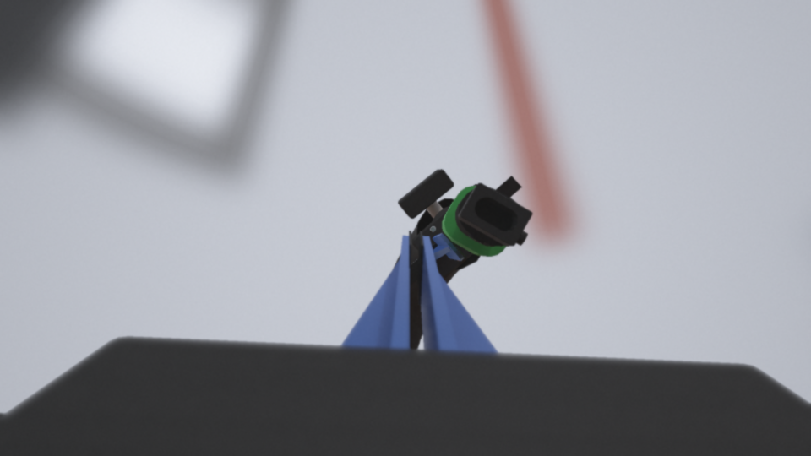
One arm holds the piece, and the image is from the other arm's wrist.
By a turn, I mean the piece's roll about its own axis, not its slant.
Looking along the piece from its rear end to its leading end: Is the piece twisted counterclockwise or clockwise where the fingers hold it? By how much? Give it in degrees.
Clockwise, 18°
